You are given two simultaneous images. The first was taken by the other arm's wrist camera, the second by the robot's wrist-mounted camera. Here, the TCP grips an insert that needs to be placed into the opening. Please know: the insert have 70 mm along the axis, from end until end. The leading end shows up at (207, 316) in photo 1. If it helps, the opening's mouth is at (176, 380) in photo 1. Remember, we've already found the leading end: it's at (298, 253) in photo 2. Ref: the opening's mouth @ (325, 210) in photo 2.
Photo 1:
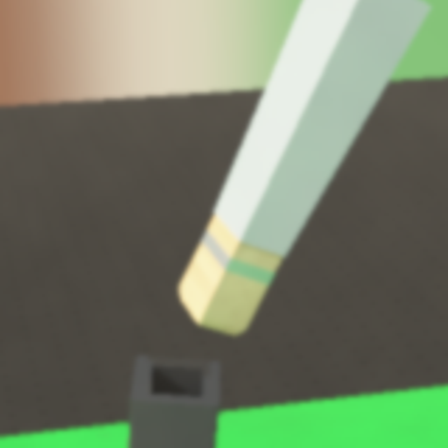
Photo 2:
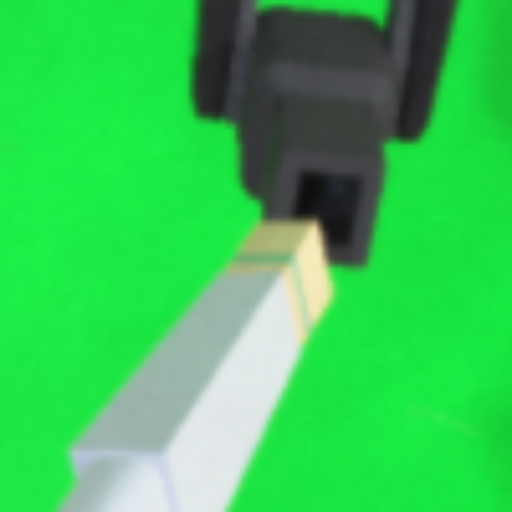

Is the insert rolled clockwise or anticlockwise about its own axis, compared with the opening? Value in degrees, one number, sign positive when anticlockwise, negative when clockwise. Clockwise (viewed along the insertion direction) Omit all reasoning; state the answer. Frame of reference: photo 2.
21
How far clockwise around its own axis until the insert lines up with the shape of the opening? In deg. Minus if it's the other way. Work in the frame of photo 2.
21
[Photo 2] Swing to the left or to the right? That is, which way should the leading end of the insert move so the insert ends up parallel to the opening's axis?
left
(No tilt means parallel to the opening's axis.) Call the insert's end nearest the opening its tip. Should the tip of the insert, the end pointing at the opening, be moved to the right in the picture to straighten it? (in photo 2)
No
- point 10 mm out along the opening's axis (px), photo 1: (184, 278)
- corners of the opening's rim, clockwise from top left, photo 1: (152, 363), (203, 367), (202, 397), (149, 393)
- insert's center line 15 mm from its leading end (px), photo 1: (281, 168)
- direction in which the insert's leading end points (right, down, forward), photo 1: [-0.43, 0.86, 0.27]
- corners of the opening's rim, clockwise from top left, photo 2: (300, 170), (364, 177), (349, 249), (287, 243)
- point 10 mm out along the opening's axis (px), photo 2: (334, 280)
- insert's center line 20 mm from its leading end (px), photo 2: (203, 400)
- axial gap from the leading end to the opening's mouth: 6.4 mm
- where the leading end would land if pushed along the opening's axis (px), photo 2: (293, 209)
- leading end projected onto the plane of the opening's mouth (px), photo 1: (202, 381)
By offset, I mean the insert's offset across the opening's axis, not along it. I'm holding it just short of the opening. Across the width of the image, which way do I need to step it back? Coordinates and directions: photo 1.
To the left.
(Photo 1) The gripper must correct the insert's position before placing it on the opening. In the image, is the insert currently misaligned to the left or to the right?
To the right
